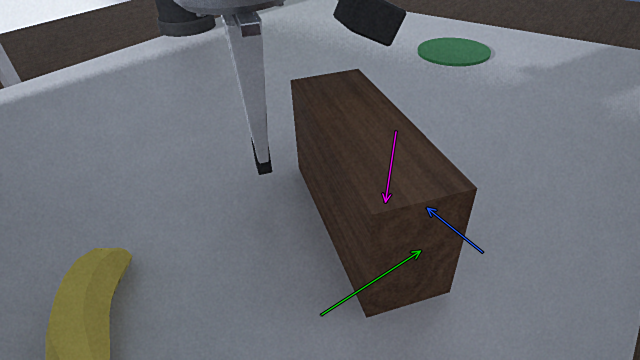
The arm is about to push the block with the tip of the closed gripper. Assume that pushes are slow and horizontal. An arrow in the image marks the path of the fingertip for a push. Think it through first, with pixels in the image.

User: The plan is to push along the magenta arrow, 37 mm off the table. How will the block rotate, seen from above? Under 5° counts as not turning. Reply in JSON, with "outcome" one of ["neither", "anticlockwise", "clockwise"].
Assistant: Center of mass: (361, 175)
Path: (396, 131) to (385, 202)
Looking along the push, its line passes 17 mm left of the center of mass.
Pushing on the left turns it clockwise.
Answer: {"outcome": "clockwise"}
